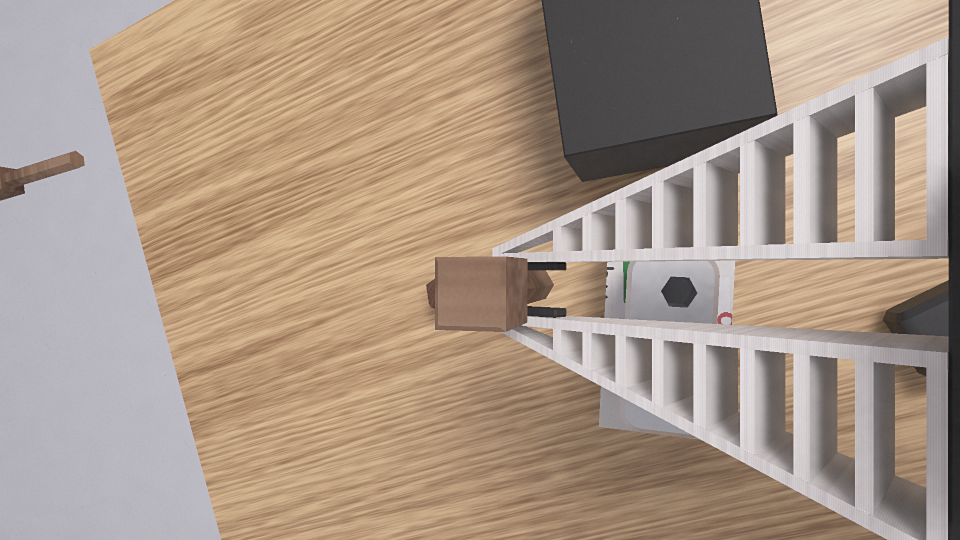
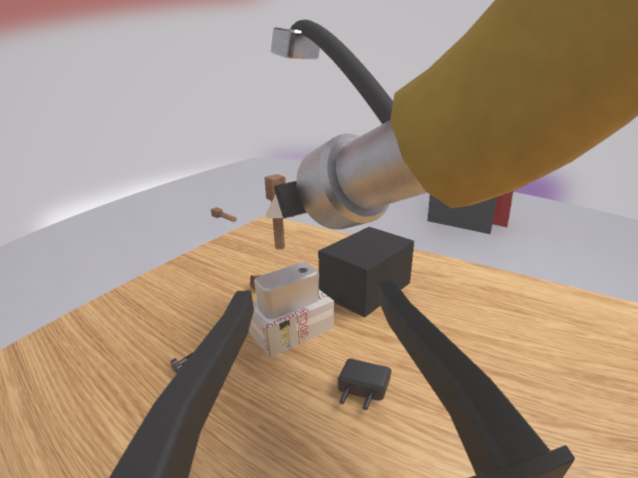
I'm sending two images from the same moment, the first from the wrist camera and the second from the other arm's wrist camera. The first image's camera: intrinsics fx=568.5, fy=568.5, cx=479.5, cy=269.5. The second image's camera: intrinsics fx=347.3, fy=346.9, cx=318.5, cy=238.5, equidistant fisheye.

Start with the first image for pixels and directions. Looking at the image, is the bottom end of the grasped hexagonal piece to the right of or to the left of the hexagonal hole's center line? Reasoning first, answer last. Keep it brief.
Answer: Tip at (538, 284), hexagonal hole at (679, 292)
Gap along the axis ≈ 6.9 mm
Pushed straight in, it lands at (541, 284)
Its miss has a component of 137.2 px left
Scale that way ≈ 3.16 px/mm
Offset = 137.2 / 3.16 = 43.4 mm
Answer: Left
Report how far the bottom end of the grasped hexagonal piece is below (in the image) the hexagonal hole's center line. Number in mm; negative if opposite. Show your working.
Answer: Tip at (538, 284), hexagonal hole at (679, 292)
Gap along the axis ≈ 6.9 mm
Pushed straight in, it lands at (541, 284)
Its miss has a component of 6.8 px toward the top of the picture
Scale that way ≈ 3.09 px/mm
Offset = 6.8 / 3.09 = 2.2 mm
Answer: -2.2
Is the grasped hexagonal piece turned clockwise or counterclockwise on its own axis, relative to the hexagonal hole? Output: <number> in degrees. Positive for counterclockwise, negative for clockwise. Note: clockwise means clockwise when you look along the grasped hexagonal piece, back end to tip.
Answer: +3
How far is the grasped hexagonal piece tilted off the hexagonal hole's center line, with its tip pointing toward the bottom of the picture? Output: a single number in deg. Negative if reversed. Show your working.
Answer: Tip at (538, 284)
50 mm back along its center line: (499, 289)
If it were straight, that would be at (499, 289)
The difference has a component of 0.0 px toward the bottom of the picture
At about 4.19 px/mm, that's 0.0 / 4.19 = 0.0 mm
Its back end leans asin(0.0 / 50) = 0° that way
Answer: 0
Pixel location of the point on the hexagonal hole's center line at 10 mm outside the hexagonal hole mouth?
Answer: (681, 293)
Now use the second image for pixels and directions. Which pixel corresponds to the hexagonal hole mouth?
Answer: (302, 270)
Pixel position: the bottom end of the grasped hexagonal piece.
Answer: (280, 247)
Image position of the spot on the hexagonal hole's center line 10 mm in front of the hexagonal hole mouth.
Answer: (302, 260)
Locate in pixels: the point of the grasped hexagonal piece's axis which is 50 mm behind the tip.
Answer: (276, 201)
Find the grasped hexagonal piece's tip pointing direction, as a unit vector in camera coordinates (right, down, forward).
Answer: [0.03, 0.91, 0.41]
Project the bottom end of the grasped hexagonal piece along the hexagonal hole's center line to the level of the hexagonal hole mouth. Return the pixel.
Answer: (280, 253)
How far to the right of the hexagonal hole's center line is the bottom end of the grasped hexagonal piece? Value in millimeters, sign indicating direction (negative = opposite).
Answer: -20.8
